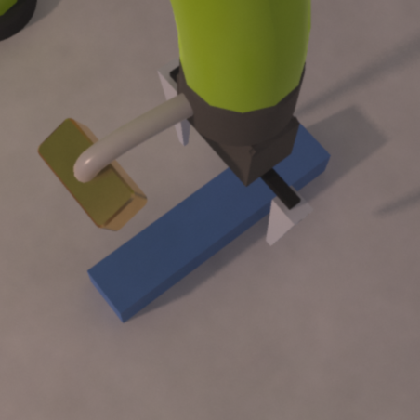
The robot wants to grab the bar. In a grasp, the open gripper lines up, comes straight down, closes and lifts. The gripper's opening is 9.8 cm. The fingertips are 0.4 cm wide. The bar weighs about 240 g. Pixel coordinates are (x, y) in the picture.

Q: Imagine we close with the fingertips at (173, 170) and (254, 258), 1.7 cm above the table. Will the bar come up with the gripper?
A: Yes.
